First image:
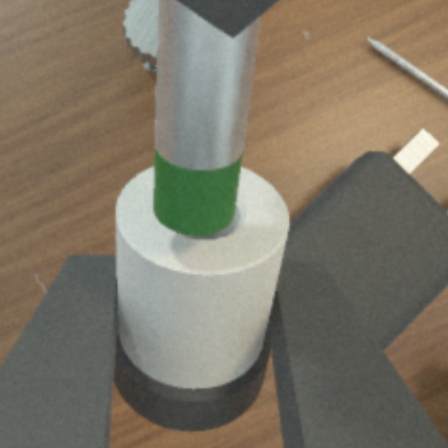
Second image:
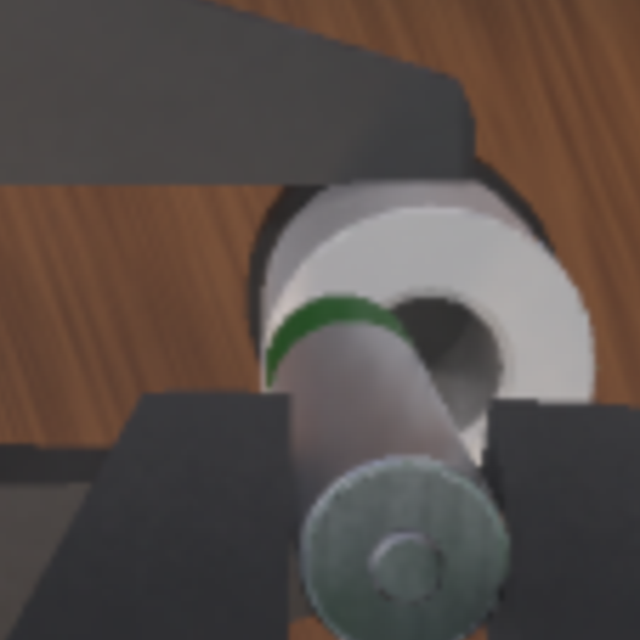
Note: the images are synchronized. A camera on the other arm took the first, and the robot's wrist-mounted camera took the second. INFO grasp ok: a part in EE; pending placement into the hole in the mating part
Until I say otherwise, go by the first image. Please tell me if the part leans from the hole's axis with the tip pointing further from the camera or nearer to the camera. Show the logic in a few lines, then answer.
Tip at x=193, y=211
20 mm back along its center line: x=205, y=68
If it were straight, that would be at x=205, y=71
The difference has a component of 3.6 px further from the camera
At about 4.65 px/mm, that's 3.6 / 4.65 = 0.8 mm
Its rear end leans asin(0.8 / 20) = 2° that way, so its tip points nearer to the camera
Answer: Nearer

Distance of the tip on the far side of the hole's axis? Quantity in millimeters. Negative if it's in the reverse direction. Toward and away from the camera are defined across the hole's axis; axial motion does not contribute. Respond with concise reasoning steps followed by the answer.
The first image: tip at x=193, y=211, hole at x=202, y=209
The second image: tip at x=339, y=365, hole at x=429, y=371
Let g be the gap along the axis, d the offset away from the first image's camera, and s the offset to the right in the first image
s ≈ -1.1 mm
In the first image it looks -0.3 mm out along the axis: 0.75 g + 0.66 d + 0.01 s = -0.3
In the second image it looks -5.9 mm across the axis (right is positive): 0.9 d - 0.43 s = -5.9
Solving: g = 5.8 mm, d = -7.1 mm
Answer: -7.1

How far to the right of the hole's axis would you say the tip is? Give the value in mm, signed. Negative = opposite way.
-1.1
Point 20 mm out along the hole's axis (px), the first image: x=214, y=85
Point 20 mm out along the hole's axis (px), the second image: x=454, y=440
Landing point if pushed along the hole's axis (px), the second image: x=336, y=348
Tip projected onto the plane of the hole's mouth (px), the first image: x=191, y=242
